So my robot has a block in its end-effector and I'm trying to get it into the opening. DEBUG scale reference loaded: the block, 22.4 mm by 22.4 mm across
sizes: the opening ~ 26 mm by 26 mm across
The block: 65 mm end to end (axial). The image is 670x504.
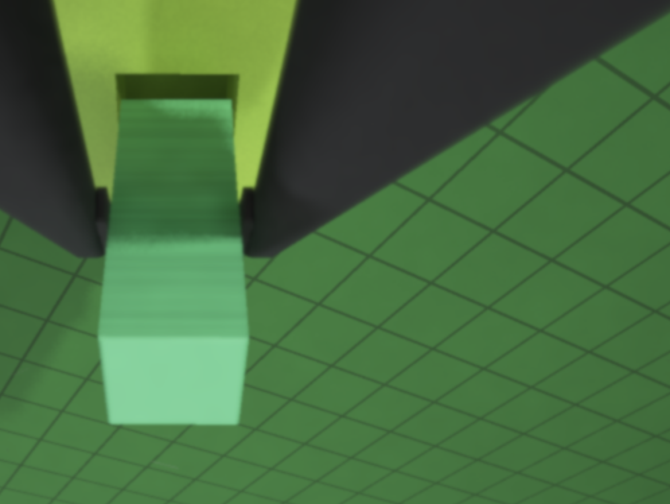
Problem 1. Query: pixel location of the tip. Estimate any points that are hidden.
(176, 145)
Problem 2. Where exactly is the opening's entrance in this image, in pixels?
(176, 127)
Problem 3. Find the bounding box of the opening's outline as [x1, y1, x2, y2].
[114, 73, 239, 174]
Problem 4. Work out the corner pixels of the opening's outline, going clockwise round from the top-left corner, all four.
(114, 73), (239, 74), (231, 174), (121, 173)
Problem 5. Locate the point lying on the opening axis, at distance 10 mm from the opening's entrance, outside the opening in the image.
(176, 155)
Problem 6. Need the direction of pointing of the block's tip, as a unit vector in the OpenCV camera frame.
[0.01, -0.77, 0.63]
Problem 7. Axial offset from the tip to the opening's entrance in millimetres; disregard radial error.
7.0 mm
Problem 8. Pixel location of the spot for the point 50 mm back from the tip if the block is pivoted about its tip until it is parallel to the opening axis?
(176, 324)
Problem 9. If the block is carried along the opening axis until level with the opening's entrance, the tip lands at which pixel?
(176, 125)
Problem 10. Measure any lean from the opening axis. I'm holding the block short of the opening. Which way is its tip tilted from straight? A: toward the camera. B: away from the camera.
B
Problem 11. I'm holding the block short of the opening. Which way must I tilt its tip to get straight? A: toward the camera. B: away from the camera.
A
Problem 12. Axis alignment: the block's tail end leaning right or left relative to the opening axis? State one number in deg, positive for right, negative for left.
0
